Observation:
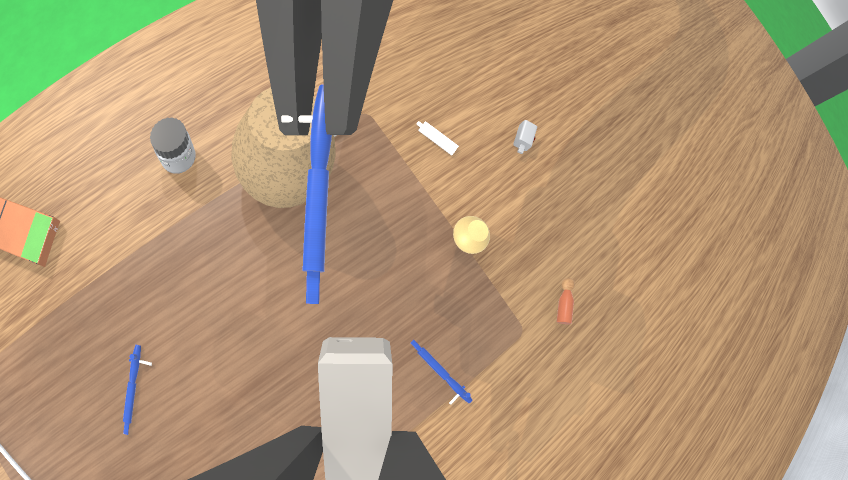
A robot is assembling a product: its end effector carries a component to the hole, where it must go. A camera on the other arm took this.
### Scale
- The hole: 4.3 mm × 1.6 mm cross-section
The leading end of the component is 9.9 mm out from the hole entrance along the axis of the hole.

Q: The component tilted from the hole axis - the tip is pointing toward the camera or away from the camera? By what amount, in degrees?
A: Toward, 18 deg

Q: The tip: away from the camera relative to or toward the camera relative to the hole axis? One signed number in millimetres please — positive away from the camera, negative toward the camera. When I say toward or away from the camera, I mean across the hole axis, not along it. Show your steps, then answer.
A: Tip at (312, 303), hole at (344, 340)
Gap along the axis ≈ 9.9 mm
Pushed straight in, it lands at (313, 336)
Its miss has a component of 4.4 px away from the camera
Scale that way ≈ 1.34 px/mm
Offset = 4.4 / 1.34 = 3.3 mm
Answer: 3.3

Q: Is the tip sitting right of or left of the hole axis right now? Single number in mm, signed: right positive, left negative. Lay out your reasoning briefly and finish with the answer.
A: Tip at (312, 303), hole at (344, 340)
Gap along the axis ≈ 9.9 mm
Pushed straight in, it lands at (313, 336)
Its miss has a component of 31.0 px left
Scale that way ≈ 3.53 px/mm
Offset = 31.0 / 3.53 = 8.8 mm
Answer: -8.8

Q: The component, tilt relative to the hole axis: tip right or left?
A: Left

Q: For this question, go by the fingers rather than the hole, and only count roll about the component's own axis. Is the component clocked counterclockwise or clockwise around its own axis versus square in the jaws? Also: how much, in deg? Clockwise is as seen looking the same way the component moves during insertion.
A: Hard to tell from this view: somewhere between 7 deg clockwise and 28 deg counterclockwise. A closer look or another angle would help.
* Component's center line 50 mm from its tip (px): (321, 132)
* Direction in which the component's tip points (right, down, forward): [-0.01, 0.99, -0.14]
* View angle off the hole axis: 67 deg
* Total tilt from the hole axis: 18 deg
